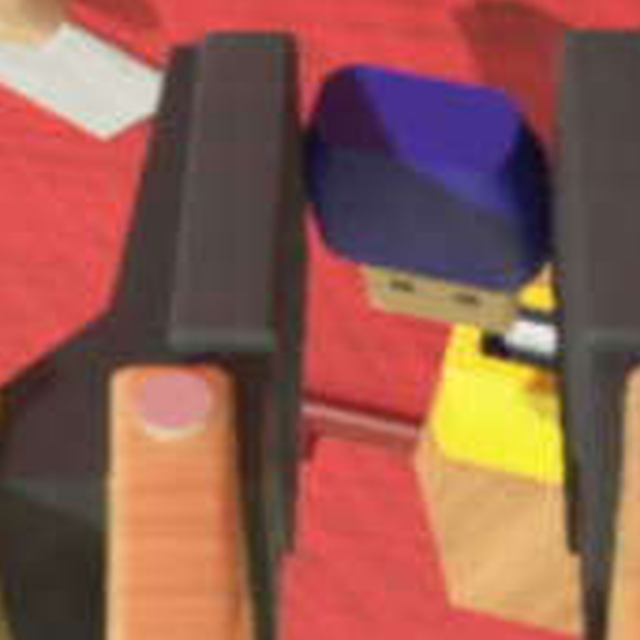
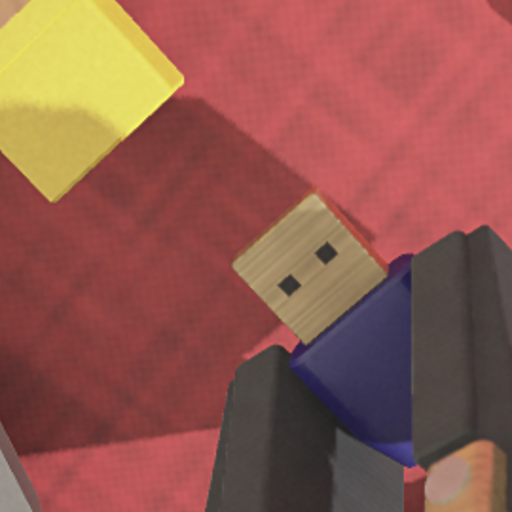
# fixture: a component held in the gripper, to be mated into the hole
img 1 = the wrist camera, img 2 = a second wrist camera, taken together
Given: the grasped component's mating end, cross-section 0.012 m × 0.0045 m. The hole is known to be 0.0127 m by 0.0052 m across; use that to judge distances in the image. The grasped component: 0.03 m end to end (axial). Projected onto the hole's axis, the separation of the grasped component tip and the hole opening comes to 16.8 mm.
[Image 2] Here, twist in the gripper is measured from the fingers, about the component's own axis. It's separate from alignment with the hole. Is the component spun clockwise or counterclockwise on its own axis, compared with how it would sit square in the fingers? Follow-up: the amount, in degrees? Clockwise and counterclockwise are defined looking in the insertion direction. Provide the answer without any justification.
15.4 deg clockwise

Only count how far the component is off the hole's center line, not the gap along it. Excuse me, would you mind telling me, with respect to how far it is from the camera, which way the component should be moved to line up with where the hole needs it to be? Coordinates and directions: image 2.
Farther from the camera

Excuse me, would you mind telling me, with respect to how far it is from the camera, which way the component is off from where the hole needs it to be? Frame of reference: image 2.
Too near the camera

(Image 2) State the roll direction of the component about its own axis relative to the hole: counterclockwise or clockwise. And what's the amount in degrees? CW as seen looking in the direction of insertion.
0.5 deg counterclockwise
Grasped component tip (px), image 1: (447, 297)
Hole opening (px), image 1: (555, 342)
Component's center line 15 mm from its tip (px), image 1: (432, 214)
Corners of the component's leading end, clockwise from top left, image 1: (384, 258), (525, 288), (512, 337), (369, 307)
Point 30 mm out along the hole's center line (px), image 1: (542, 185)
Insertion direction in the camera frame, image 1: [0.09, 0.43, 0.90]
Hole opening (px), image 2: (121, 141)
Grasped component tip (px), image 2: (272, 224)
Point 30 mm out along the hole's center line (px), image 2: (309, 342)
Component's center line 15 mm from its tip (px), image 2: (366, 326)
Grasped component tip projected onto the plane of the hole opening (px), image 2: (161, 103)
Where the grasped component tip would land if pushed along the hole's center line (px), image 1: (462, 377)
